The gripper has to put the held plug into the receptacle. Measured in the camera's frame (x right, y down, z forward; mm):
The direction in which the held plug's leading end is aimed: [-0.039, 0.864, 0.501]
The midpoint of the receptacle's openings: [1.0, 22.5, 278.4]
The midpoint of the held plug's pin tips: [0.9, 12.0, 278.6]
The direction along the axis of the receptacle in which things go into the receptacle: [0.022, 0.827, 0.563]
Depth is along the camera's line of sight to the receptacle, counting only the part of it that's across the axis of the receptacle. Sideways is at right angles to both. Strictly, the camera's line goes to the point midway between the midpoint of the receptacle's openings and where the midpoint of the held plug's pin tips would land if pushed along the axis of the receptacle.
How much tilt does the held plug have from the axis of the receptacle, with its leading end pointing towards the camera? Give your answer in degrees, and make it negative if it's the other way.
4.1
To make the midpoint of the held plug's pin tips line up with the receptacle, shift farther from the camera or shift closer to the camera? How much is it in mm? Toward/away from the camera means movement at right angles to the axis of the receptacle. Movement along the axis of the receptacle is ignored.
6.0 mm closer
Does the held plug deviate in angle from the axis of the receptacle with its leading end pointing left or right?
Left
